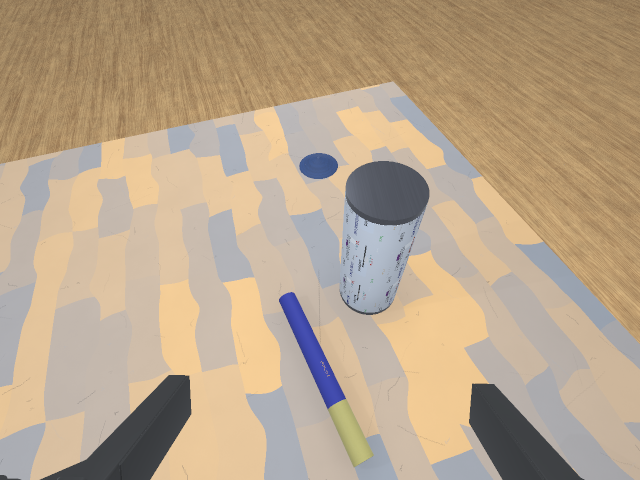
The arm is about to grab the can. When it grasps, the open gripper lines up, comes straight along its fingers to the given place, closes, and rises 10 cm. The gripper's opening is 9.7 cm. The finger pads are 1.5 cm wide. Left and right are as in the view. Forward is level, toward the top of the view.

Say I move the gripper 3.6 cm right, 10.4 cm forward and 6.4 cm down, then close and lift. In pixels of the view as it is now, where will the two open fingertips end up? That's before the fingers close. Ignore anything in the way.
[308, 252] and [450, 254]

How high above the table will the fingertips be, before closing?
9.7 cm

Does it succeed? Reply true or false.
false
